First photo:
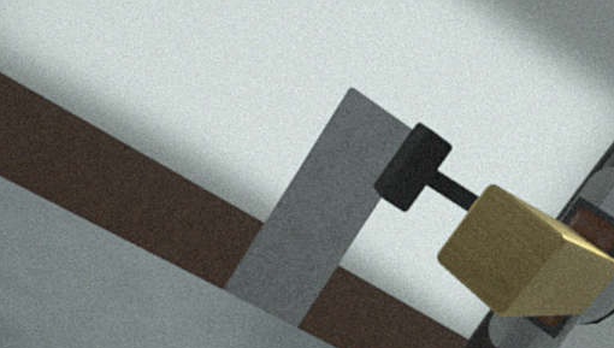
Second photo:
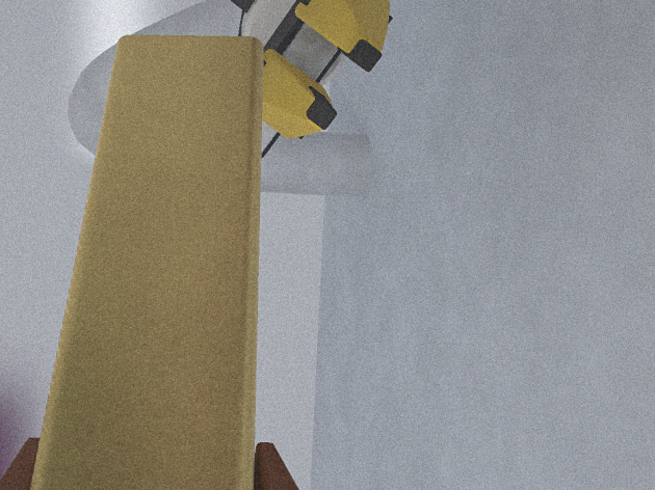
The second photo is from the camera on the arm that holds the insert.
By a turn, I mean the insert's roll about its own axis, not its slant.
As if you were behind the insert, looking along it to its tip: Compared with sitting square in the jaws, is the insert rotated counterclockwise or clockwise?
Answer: counterclockwise

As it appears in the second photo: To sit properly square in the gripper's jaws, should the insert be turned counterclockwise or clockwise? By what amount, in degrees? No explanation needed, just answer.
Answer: clockwise, 4°
